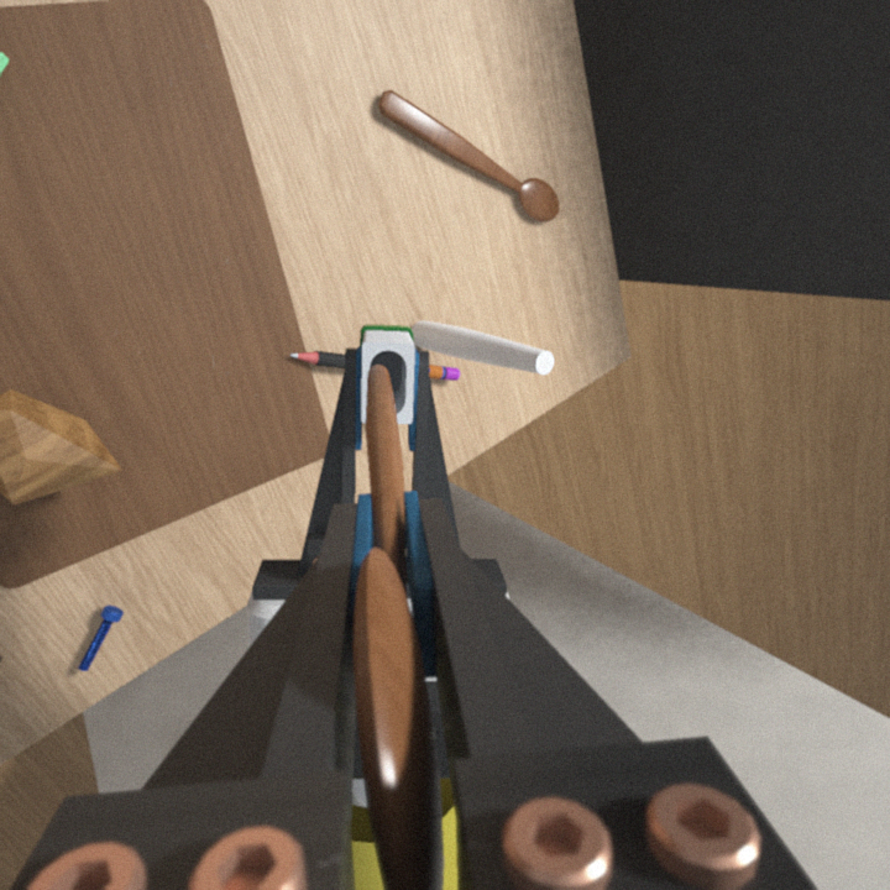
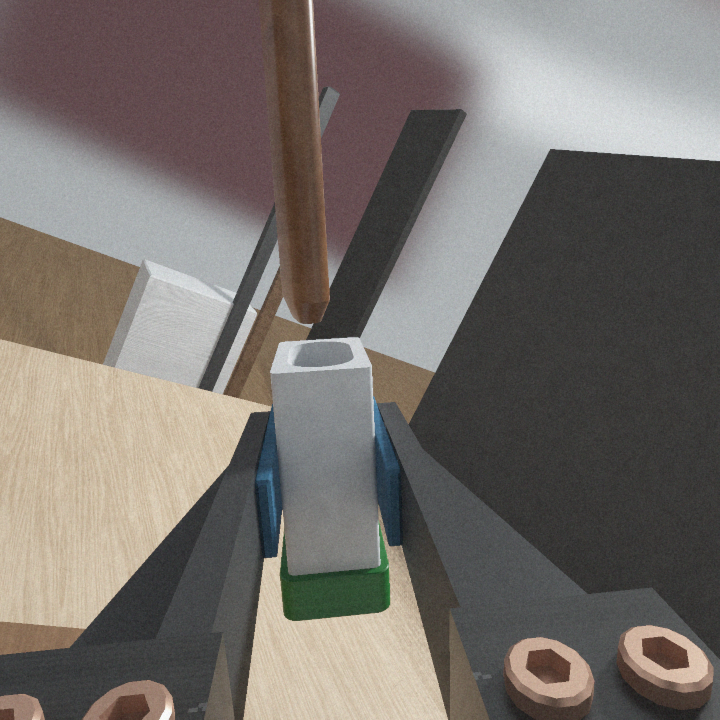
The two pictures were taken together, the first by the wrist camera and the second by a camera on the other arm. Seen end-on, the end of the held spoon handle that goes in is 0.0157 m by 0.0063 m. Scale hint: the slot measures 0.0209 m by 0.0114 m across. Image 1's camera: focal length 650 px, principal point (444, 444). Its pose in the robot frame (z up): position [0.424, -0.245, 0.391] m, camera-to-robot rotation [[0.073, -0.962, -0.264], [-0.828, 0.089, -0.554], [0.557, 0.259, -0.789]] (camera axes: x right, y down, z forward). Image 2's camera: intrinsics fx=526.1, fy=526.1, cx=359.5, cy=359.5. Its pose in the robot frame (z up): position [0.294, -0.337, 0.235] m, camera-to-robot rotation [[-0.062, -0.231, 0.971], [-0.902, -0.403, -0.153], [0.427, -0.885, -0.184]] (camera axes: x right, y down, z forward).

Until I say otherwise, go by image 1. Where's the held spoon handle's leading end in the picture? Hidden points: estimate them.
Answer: (381, 387)
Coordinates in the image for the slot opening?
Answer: (387, 383)
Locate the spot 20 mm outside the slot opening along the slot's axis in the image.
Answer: (389, 396)
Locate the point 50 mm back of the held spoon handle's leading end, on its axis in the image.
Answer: (384, 435)
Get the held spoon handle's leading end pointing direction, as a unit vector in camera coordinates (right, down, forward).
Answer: [-0.10, -0.30, 0.95]
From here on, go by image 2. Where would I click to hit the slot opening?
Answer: (320, 352)
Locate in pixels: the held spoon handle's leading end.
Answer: (306, 318)
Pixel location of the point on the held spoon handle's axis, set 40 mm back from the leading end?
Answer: (289, 68)
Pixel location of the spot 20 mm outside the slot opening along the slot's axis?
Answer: (312, 239)
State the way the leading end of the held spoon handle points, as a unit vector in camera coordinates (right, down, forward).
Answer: [0.04, 0.96, 0.27]
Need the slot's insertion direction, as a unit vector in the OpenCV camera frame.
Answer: [0.05, 0.97, 0.23]
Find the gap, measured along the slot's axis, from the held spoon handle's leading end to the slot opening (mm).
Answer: 6.3 mm
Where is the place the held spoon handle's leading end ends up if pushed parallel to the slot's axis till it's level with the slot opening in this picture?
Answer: (308, 353)
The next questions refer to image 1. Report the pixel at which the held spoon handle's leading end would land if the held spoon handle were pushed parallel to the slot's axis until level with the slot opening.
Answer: (381, 383)
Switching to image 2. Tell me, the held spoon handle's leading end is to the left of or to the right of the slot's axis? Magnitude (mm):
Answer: Left, 2.0 mm
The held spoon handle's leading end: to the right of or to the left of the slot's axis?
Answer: Left
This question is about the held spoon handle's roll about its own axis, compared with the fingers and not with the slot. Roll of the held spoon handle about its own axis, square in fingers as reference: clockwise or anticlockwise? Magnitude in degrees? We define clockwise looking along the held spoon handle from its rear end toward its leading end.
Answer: Anticlockwise, 9°
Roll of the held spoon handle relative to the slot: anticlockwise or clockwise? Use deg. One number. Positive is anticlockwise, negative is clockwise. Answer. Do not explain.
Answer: 13
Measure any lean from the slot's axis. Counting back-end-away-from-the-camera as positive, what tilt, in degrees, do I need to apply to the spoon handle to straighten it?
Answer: 2 degrees
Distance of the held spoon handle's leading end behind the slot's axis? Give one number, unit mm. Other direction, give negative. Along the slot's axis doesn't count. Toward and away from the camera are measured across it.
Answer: 0.0
